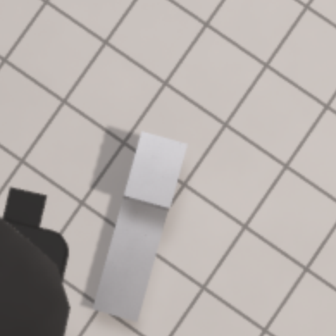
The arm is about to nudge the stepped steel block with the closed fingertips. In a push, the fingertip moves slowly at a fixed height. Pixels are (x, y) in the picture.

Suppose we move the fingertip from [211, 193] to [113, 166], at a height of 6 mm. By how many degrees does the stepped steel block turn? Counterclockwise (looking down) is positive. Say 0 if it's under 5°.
42
